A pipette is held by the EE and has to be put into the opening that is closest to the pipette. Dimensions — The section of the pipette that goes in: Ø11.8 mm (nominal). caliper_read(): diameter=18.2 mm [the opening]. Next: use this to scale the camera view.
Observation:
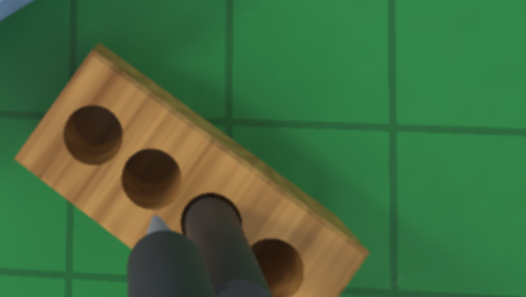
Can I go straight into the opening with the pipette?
No. Swing the pipette's rear end 2° left, pivoting on its tip. Then guide it straight in.
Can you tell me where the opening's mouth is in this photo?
(151, 179)
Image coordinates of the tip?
(156, 220)
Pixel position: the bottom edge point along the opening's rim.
(151, 209)
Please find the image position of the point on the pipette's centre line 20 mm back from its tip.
(161, 245)
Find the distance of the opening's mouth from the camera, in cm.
24.0 cm
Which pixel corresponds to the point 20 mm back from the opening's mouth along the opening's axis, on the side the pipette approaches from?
(152, 195)
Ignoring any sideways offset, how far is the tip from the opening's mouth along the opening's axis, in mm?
Can't tell exactly from nearly end-on: roughly 30 to 55 mm. A look from the side would help.
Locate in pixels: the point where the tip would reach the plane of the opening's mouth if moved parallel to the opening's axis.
(153, 181)
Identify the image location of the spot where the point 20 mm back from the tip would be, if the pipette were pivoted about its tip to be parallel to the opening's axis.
(158, 245)
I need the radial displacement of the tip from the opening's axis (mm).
1.1
